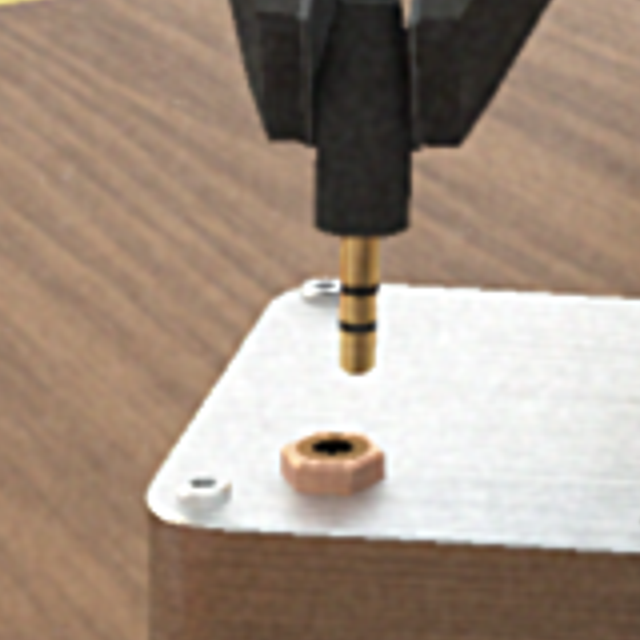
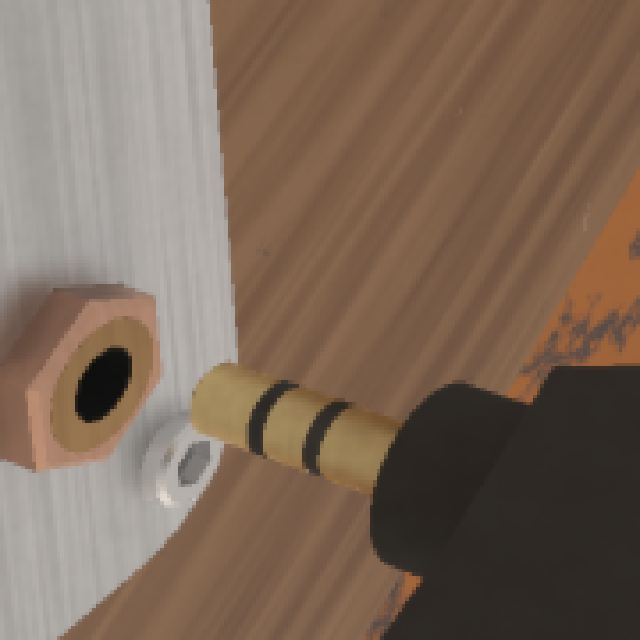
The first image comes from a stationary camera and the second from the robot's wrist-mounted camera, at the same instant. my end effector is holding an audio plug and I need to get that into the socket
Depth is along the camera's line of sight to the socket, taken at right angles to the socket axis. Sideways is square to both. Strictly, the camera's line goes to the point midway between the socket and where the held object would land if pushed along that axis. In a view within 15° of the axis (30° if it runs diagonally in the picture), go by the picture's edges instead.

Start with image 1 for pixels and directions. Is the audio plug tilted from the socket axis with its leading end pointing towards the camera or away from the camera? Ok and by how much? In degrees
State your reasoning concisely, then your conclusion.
If it were straight, the audio plug would be seen about 69° from end-on
It's seen about 69° from end-on
Its back end leans 69 - 69 = 0°
So: 0 degrees
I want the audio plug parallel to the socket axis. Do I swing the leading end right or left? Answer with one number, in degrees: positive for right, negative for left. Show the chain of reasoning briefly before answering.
Leading end at (356, 371)
30 mm back along its center line: (367, 50)
If it were straight, that would be at (359, 51)
The difference has a component of 8.2 px right
At about 11.55 px/mm, that's 8.2 / 11.55 = 0.7 mm
Its back end leans asin(0.7 / 30) = 1° that way, so its leading end points left
So: 1
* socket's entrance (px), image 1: (333, 447)
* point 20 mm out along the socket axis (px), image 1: (334, 238)
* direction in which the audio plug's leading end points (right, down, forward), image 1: [-0.08, 0.97, 0.24]
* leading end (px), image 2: (208, 394)
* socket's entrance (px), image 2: (102, 384)
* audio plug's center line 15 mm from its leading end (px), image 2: (447, 479)
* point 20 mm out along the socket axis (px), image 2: (414, 499)
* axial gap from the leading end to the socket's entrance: 7.4 mm
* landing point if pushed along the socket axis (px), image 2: (96, 353)
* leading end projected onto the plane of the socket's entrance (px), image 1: (355, 447)
